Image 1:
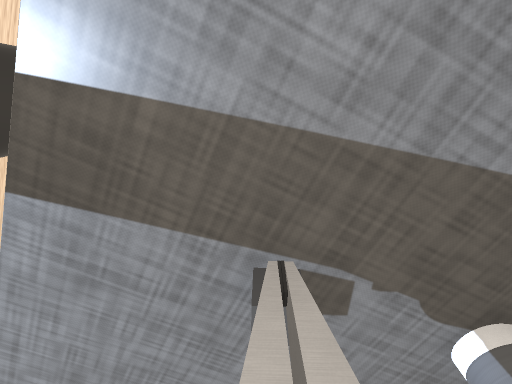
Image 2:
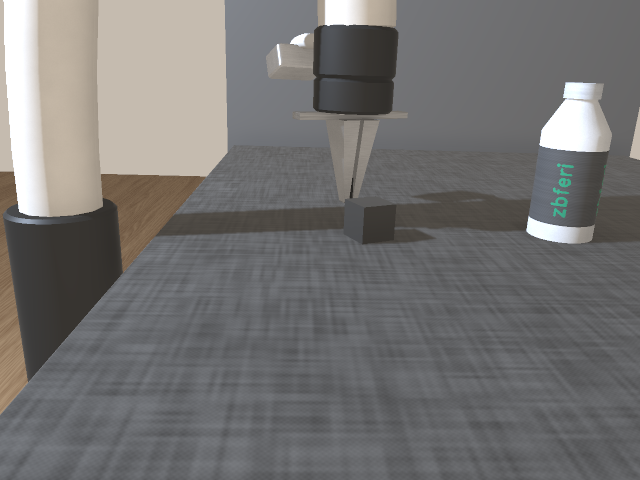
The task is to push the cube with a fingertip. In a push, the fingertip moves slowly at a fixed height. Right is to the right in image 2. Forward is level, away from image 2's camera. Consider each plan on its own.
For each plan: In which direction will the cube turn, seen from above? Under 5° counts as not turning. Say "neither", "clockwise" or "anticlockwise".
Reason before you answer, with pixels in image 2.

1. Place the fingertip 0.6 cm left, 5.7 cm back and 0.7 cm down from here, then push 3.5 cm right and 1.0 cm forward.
Center of mass: [369, 219]
Path: [343, 226] to [384, 224]
Looking along the push, its line passes 1.7 cm right of the center of mass.
Pushing on the right turns it counterclockwise.
Answer: anticlockwise

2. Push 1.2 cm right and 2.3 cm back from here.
Center of mass: [369, 219]
Path: [348, 201] to [362, 208]
The line of the push goes through the center of mass.
That leaves almost no lever to turn it.
Answer: neither
